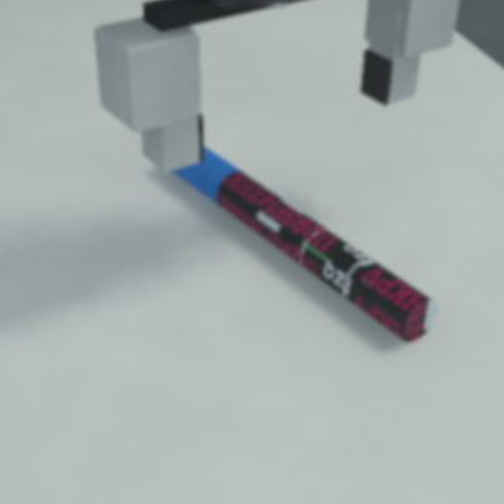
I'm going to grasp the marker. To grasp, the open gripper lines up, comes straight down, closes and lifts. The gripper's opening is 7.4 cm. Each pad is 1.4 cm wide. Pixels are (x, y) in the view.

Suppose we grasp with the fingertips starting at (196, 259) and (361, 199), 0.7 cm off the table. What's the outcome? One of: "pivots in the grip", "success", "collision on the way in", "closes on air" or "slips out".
success
